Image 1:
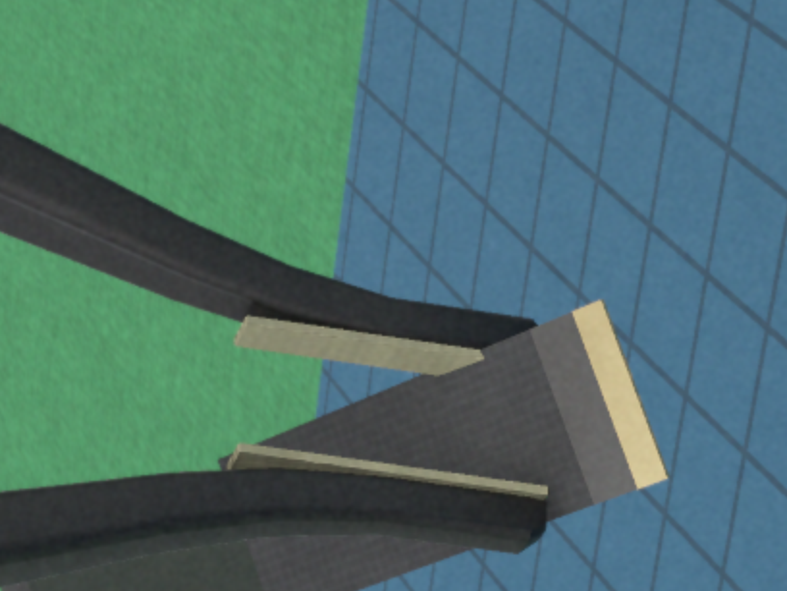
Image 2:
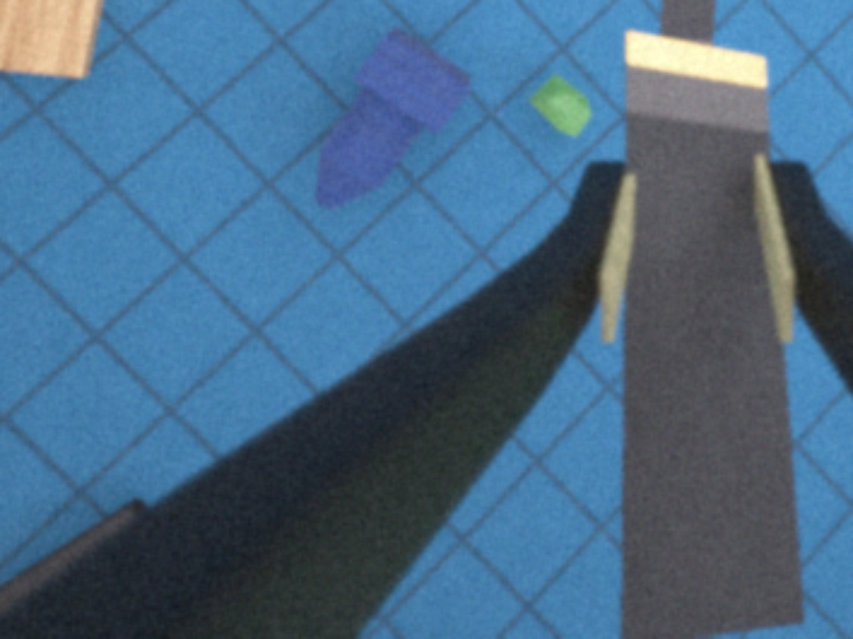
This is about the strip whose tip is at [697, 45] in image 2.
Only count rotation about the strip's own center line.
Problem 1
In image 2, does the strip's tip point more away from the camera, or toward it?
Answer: away
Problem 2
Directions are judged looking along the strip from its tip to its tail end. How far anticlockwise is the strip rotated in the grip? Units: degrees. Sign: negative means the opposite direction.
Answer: +30
